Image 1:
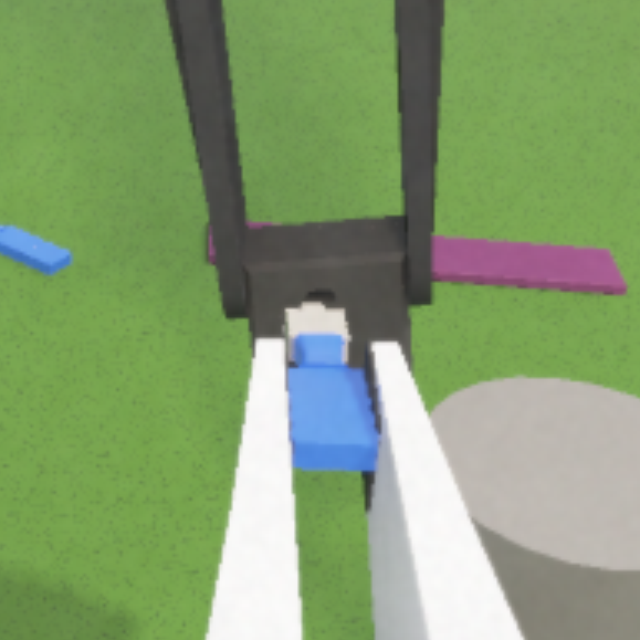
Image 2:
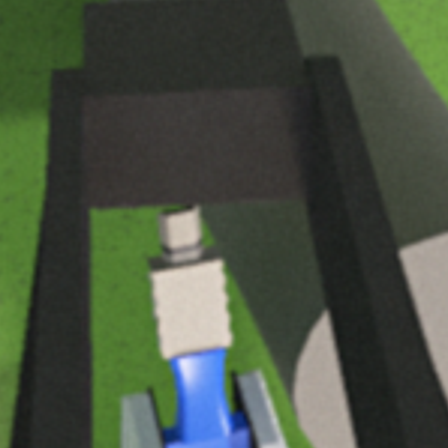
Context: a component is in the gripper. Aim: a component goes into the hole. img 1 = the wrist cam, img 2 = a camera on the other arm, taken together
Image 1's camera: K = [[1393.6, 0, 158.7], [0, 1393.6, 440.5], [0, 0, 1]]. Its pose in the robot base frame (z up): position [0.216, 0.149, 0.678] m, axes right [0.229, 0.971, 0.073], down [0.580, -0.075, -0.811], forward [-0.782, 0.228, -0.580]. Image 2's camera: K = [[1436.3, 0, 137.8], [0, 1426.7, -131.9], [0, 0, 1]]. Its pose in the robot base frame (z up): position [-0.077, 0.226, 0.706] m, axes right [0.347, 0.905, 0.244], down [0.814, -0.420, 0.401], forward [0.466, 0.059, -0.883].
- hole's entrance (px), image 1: (319, 296)
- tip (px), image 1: (311, 308)
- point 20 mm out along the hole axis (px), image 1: (318, 355)
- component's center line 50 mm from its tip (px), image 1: (332, 438)
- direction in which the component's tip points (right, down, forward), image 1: [0.05, -0.41, 0.91]
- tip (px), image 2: (178, 211)
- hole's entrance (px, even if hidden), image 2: (187, 182)
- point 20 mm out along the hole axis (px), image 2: (192, 316)
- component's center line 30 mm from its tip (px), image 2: (203, 423)
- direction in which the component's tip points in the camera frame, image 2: [-0.11, -0.96, -0.25]
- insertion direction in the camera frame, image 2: [-0.04, -0.93, -0.36]
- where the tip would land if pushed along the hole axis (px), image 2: (177, 182)
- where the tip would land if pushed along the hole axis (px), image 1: (312, 297)
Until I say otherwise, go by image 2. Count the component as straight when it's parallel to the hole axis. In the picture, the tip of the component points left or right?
left
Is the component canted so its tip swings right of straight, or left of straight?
Left
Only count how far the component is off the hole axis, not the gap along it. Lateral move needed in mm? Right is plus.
1.3 mm
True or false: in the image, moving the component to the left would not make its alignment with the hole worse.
False
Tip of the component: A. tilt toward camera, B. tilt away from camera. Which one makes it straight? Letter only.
A
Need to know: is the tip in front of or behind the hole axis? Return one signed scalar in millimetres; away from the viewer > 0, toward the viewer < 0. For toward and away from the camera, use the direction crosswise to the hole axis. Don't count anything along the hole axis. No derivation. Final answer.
-0.1
